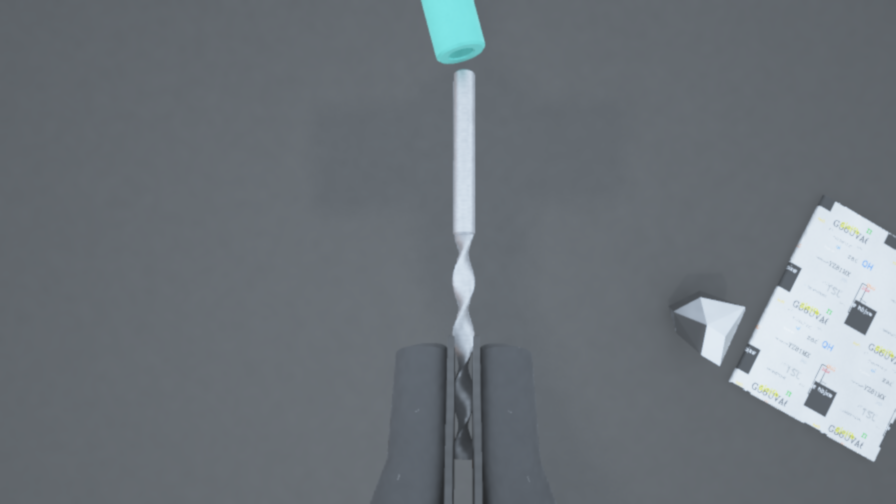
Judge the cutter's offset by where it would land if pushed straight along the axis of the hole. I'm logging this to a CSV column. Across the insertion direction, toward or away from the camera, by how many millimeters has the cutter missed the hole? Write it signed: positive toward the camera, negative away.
-3

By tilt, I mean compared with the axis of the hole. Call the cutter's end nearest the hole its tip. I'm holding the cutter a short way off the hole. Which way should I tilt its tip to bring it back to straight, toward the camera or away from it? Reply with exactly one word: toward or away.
toward

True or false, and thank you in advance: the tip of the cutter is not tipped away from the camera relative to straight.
False

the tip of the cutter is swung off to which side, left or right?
right

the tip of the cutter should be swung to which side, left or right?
left

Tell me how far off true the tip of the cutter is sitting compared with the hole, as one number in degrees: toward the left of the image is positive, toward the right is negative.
-14°
